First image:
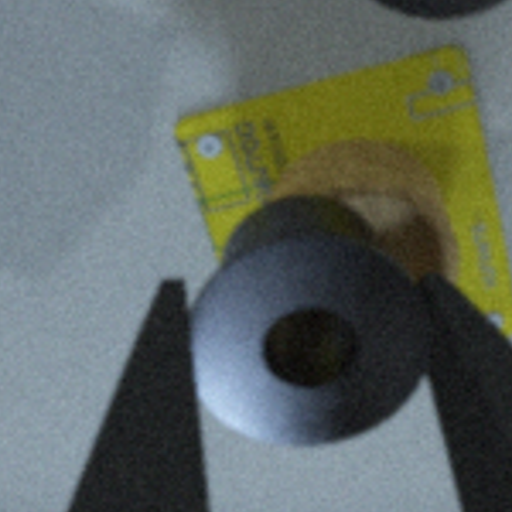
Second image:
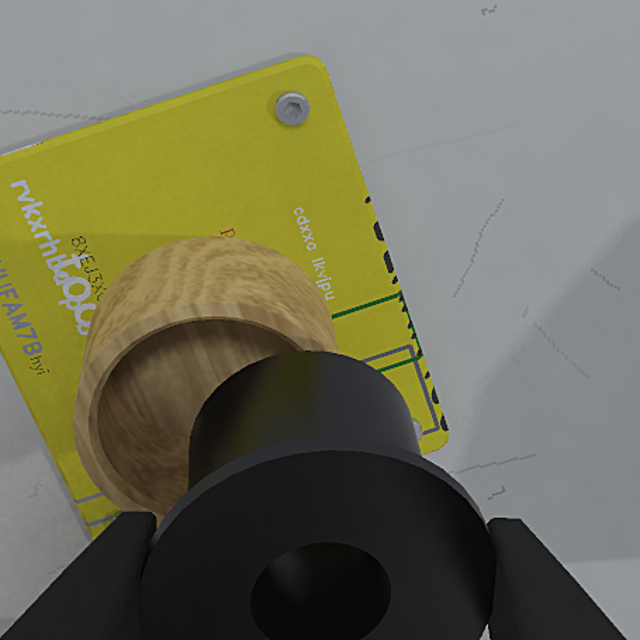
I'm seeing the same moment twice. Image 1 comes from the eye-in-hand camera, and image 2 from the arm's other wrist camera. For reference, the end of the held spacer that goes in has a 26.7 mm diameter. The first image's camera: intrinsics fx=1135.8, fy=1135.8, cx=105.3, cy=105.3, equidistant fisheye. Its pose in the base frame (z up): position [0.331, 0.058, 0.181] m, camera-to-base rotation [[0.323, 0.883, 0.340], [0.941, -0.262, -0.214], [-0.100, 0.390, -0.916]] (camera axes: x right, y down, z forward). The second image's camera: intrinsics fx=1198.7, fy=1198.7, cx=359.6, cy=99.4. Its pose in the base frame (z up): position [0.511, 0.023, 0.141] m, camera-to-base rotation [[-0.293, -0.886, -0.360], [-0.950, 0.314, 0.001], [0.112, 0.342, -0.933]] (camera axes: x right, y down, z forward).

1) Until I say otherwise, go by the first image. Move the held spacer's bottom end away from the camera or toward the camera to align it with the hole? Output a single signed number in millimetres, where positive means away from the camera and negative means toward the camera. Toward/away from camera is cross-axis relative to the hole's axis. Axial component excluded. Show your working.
The first image: leading end at (302, 268), hole at (364, 270)
The second image: leading end at (302, 446), hole at (212, 422)
Let g be the gap along the axis, d the offset away from the first image's camera, and s the offset to the right in the first image
s ≈ -10.0 mm
In the first image it looks -2.3 mm out along the axis: 0.53 g + 0.85 d + 0.04 s = -2.3
In the second image it looks 3.0 mm out along the axis: 0.57 g - 0.8 d + 0.19 s = 3.0
Solving: g = 2.9 mm, d = -4.1 mm
Answer: 4.1
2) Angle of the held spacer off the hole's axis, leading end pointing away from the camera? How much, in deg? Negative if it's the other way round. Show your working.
If it were straight, the held spacer would be seen about 31° from end-on
It's seen about 30° from end-on
Its rear end leans 31 - 30 = 1° toward the camera, so its leading end points away from the camera
Answer: 1
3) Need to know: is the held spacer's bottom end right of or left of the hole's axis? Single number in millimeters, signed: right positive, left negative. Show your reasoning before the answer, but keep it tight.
Leading end at (302, 268), hole at (364, 270)
Gap along the axis ≈ 2.9 mm
Pushed straight in, it lands at (301, 259)
Its miss has a component of 60.3 px left
Scale that way ≈ 6.04 px/mm
Offset = 60.3 / 6.04 = 10.0 mm
Answer: -10.0
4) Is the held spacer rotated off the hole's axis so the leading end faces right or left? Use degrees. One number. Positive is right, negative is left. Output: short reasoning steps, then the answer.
Leading end at (302, 268)
20 mm back along its center line: (308, 334)
If it were straight, that would be at (309, 338)
The difference has a component of 0.4 px left
At about 6.79 px/mm, that's 0.4 / 6.79 = 0.1 mm
Its rear end leans asin(0.1 / 20) = 0° that way
Answer: 0
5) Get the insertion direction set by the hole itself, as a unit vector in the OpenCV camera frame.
[0.10, -0.39, 0.92]
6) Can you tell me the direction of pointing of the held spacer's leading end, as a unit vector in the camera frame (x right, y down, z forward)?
[0.11, -0.36, 0.93]
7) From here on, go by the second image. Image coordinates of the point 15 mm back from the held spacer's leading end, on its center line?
(313, 536)
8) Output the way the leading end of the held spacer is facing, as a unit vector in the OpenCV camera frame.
[-0.12, -0.37, 0.92]
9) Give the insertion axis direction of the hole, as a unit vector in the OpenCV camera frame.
[-0.11, -0.34, 0.93]
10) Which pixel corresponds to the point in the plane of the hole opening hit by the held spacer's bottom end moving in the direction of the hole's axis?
(301, 431)
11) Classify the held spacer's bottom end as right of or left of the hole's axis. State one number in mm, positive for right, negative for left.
10.5
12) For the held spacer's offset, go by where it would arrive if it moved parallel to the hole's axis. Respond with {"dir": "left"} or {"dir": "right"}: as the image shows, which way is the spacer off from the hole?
{"dir": "right"}
